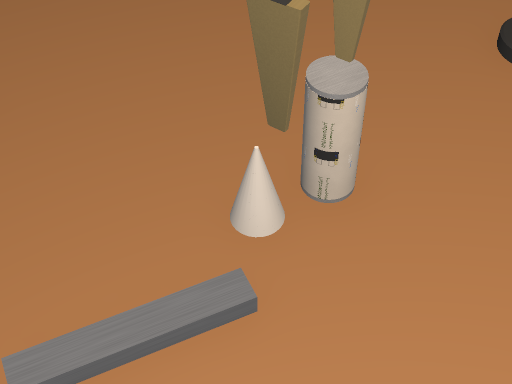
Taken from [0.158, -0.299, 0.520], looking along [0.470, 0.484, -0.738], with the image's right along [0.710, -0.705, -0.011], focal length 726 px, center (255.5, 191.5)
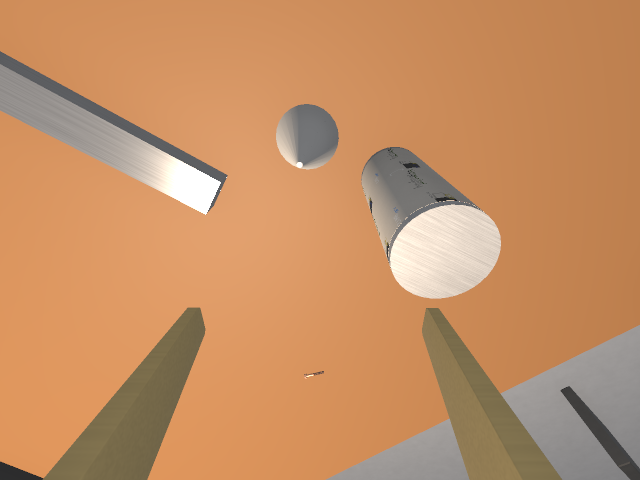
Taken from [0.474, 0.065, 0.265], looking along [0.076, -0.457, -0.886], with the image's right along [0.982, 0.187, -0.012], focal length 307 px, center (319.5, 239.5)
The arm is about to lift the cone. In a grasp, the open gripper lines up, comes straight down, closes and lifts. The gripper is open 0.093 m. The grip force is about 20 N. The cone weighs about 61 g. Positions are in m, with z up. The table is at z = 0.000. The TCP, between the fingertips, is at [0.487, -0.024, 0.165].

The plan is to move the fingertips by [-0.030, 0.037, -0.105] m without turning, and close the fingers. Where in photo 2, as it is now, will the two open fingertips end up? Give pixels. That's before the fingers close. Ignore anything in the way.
[213, 160] and [353, 159]

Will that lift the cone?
Yes.

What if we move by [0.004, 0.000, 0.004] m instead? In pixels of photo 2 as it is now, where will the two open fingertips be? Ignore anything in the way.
[210, 326] and [436, 327]
